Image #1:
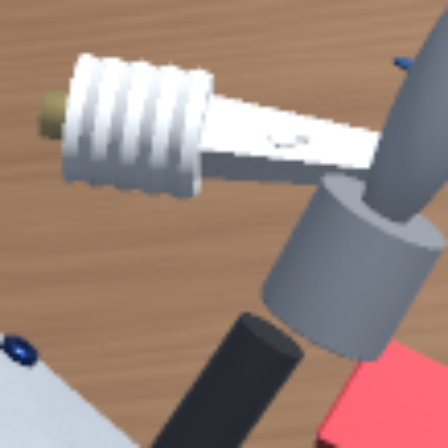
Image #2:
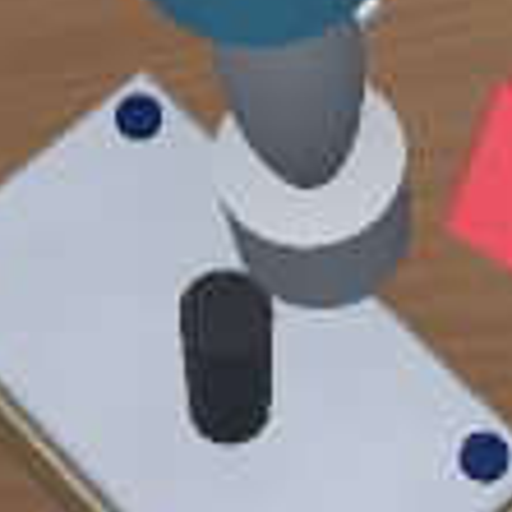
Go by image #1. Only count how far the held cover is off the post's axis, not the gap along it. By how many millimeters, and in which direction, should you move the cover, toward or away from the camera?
12.9 mm toward the camera

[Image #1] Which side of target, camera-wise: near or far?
Far.

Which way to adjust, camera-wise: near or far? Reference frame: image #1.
Near.

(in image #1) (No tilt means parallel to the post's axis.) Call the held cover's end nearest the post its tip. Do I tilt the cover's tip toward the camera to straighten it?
Yes.

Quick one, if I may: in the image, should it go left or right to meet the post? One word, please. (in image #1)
left

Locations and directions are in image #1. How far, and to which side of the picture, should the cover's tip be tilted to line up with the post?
5.0° to the left
